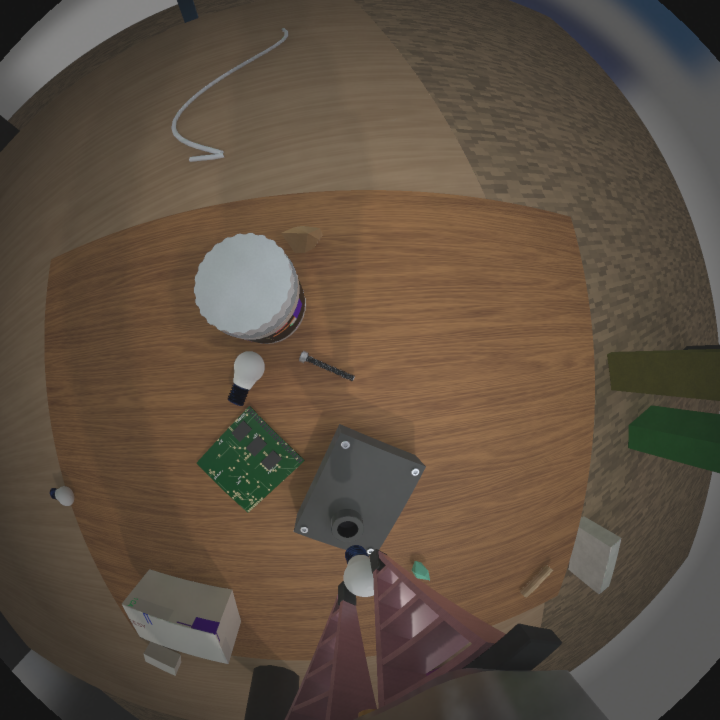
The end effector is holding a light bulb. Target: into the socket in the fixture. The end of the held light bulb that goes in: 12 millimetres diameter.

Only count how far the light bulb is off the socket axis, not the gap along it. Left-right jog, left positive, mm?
2 mm

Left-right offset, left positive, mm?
-2 mm

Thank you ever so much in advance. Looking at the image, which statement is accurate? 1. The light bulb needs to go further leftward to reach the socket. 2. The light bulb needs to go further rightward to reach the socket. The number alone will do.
1

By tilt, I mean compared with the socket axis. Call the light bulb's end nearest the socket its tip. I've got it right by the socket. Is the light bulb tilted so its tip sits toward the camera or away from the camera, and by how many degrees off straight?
Tip away from the camera, 7.5°

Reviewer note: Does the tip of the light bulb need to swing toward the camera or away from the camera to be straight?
The tip needs to swing 7.5° toward the camera.

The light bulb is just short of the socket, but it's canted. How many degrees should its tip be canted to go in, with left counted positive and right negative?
-6.2°

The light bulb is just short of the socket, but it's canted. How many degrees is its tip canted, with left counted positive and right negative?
+6.2°

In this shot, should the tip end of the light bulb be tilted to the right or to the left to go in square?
It should be tilted to the right.
